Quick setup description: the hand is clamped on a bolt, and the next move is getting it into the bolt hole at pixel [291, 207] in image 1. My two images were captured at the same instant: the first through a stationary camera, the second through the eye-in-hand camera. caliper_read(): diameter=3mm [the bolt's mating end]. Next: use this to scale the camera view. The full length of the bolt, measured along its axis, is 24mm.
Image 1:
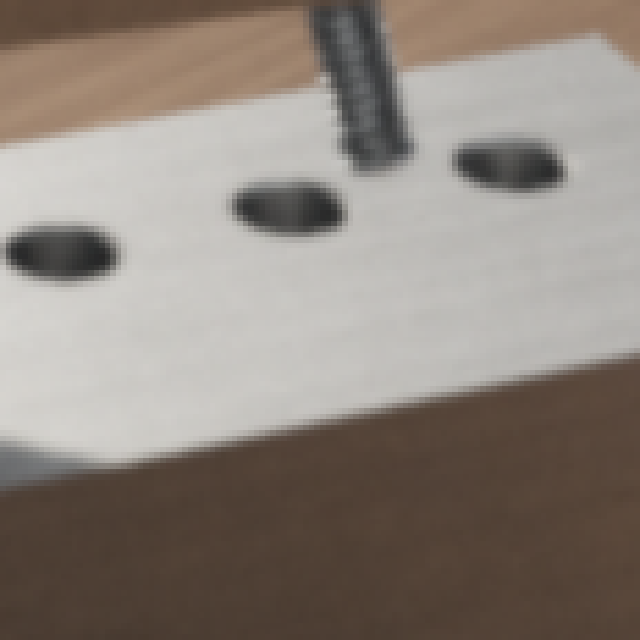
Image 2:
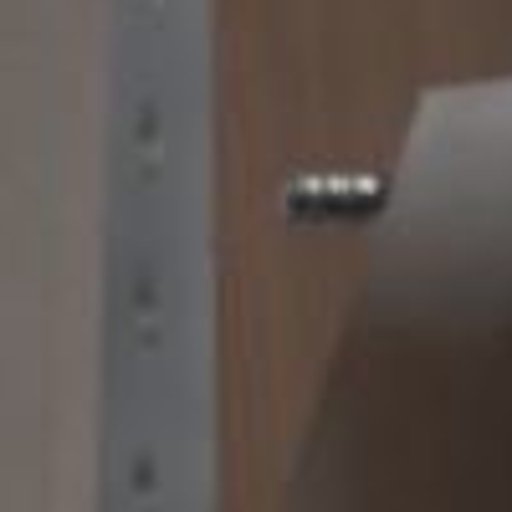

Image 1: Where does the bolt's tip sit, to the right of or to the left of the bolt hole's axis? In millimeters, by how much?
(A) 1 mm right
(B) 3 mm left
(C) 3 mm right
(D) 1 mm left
C
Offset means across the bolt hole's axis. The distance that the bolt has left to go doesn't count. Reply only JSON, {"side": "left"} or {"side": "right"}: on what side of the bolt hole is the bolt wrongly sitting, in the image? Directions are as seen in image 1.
{"side": "right"}
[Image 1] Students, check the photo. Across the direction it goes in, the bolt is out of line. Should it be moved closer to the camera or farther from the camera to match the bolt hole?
Farther
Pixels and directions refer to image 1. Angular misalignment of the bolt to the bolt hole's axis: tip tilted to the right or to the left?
right
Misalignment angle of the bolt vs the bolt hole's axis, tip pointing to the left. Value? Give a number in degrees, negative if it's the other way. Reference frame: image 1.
-15
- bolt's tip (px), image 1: [378, 159]
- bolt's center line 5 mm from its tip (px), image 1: [351, 41]
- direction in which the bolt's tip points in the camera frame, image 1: [0.25, 0.88, 0.42]
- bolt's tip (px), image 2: [289, 200]
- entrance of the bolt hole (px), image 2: [149, 141]
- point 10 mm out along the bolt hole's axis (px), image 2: [318, 113]
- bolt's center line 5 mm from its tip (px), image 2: [366, 199]
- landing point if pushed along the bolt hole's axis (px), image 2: [186, 217]
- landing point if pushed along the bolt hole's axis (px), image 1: [371, 308]
